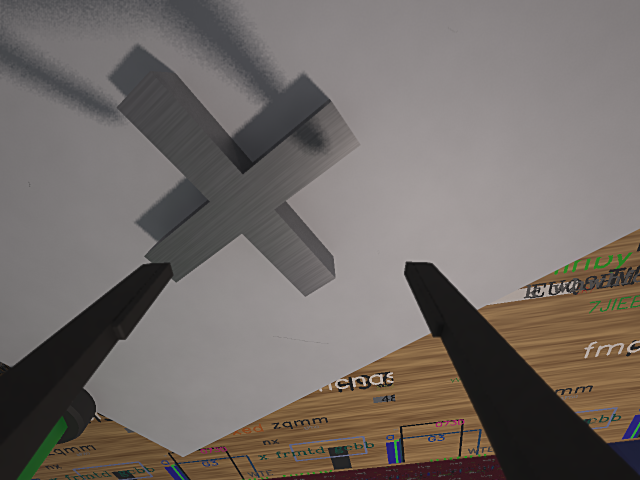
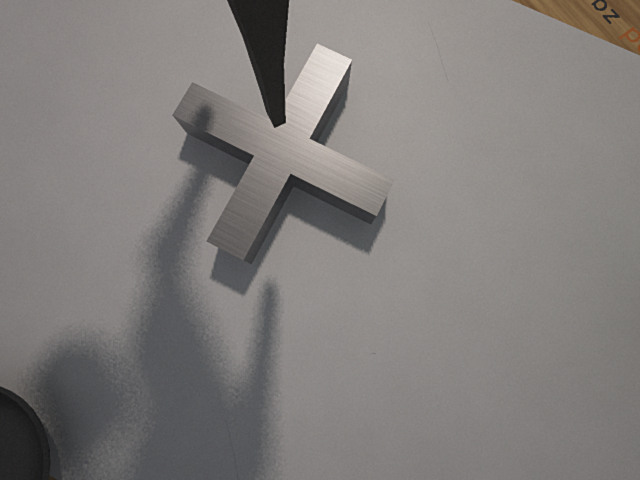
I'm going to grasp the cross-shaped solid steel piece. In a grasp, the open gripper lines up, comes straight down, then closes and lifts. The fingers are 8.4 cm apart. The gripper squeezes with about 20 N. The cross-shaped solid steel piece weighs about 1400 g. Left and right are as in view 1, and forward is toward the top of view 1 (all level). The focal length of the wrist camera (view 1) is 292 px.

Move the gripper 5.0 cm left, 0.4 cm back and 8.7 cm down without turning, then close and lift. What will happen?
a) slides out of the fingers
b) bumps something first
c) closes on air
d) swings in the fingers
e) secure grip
e

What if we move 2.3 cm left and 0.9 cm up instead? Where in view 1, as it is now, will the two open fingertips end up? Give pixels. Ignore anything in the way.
(91, 284) and (344, 283)

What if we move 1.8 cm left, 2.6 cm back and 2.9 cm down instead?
(173, 280) and (344, 279)

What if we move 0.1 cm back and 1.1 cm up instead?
(158, 290) and (412, 288)
